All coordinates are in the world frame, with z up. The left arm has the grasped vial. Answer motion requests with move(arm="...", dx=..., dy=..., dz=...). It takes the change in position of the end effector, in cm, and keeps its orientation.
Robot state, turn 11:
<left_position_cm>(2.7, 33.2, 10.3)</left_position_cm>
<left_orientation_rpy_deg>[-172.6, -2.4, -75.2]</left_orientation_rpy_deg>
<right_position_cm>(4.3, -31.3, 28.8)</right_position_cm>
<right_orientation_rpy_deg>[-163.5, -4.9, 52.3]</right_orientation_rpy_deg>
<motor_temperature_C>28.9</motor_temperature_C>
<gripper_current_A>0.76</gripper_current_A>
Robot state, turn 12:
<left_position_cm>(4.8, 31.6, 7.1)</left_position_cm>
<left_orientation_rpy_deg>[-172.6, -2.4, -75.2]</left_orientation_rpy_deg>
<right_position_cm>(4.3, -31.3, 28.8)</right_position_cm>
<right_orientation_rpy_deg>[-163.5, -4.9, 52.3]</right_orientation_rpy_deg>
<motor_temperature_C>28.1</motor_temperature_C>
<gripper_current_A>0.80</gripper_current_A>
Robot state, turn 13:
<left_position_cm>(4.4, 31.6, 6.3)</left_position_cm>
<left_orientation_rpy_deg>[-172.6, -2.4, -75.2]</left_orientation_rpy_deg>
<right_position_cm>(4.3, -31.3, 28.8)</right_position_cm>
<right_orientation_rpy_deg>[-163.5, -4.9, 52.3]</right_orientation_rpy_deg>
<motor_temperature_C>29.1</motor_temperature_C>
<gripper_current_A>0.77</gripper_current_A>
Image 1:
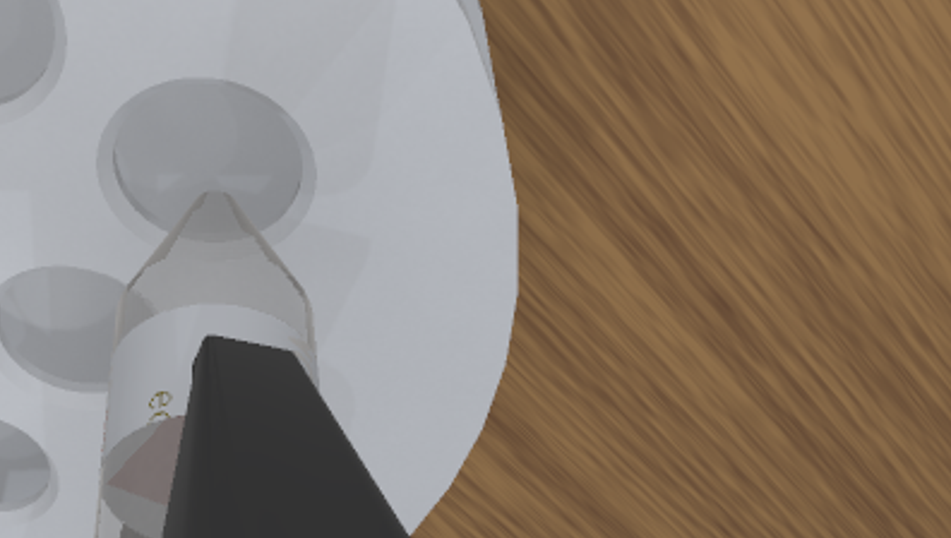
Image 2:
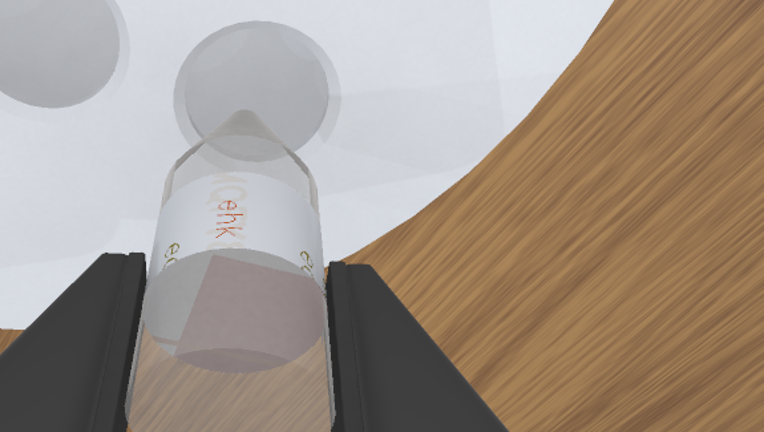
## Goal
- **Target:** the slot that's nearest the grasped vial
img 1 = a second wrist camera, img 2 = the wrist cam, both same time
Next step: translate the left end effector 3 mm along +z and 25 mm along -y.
move(arm="left", dx=0.0, dy=-2.5, dz=0.3)
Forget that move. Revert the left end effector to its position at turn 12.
move(arm="left", dx=0.4, dy=0.0, dz=0.8)
